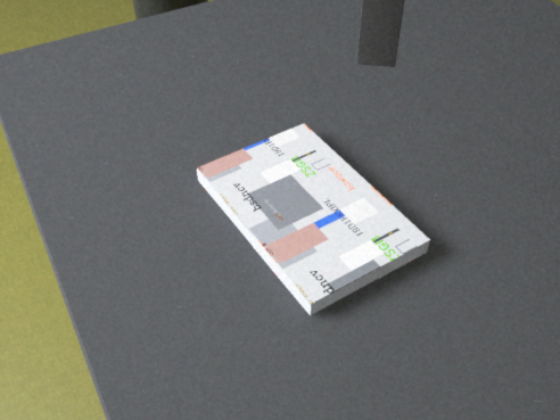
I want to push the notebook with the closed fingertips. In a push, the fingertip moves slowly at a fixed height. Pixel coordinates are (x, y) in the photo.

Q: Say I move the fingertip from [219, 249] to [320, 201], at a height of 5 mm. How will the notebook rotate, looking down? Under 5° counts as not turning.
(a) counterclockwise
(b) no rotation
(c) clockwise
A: b
